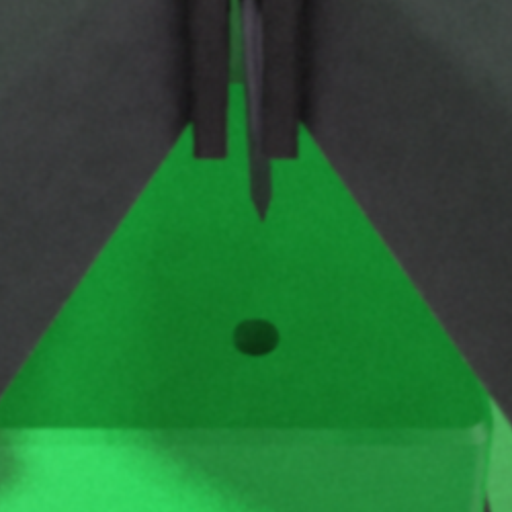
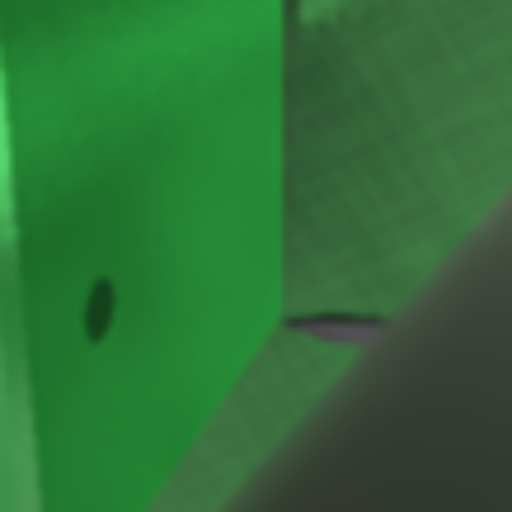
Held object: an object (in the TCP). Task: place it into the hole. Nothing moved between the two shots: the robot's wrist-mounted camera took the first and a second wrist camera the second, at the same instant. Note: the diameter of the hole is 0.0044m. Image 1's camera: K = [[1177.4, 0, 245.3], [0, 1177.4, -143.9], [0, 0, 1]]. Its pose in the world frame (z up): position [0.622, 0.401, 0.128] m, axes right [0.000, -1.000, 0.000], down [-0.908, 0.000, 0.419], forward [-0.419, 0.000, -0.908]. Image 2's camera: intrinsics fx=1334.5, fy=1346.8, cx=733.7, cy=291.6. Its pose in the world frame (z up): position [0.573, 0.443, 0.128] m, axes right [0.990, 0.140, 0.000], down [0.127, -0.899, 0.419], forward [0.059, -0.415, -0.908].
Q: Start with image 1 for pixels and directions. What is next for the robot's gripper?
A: Tilt the object's rear end 3 degrees right and 2 degrees to the far side, pivoting on its leading end. Shift the object 2.6 mm to the near side. Then guide it straight in.

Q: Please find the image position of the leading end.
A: [262, 221]

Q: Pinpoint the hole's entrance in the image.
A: [255, 336]

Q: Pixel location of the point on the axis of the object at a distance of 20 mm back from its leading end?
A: [252, 38]

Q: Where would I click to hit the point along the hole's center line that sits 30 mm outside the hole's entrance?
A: [256, 62]

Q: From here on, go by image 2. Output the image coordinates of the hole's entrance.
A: [100, 310]

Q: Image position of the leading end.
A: [284, 322]

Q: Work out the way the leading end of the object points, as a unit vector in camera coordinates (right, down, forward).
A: [-0.99, -0.10, 0.00]

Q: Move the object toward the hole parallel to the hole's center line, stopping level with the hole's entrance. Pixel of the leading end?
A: [117, 301]

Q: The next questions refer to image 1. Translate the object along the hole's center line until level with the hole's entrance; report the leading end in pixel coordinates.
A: [261, 314]

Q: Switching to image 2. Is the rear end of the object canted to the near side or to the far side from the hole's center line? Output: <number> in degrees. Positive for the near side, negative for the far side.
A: 3

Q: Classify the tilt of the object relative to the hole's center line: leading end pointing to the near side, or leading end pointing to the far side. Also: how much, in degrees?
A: Far side, 3 degrees
